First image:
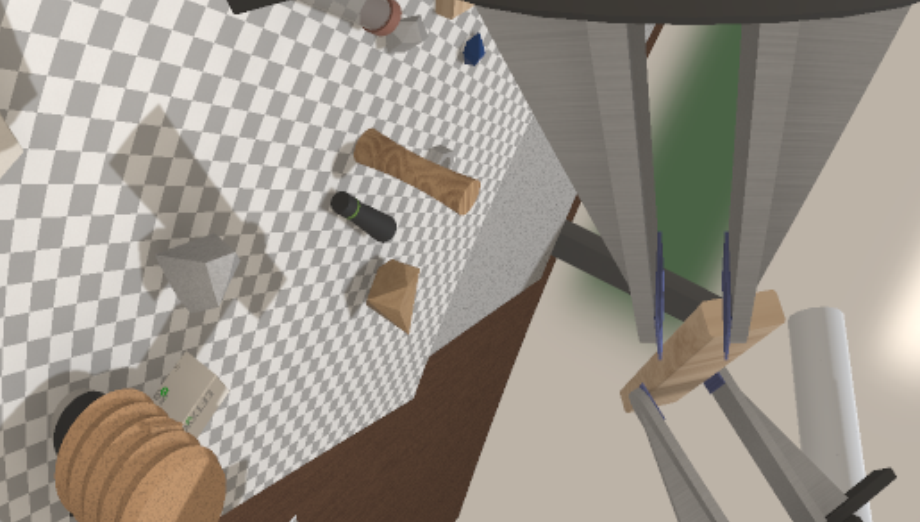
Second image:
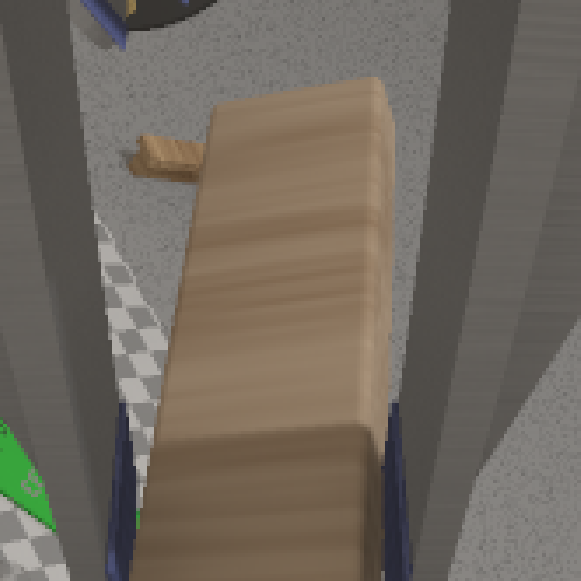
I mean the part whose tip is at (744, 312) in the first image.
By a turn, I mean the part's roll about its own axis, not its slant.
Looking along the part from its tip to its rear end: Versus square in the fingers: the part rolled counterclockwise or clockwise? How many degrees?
clockwise, 16.8 degrees
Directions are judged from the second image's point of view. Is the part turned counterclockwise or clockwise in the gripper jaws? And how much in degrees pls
counterclockwise, 16.8 degrees
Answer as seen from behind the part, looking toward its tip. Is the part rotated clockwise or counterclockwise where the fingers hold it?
counterclockwise
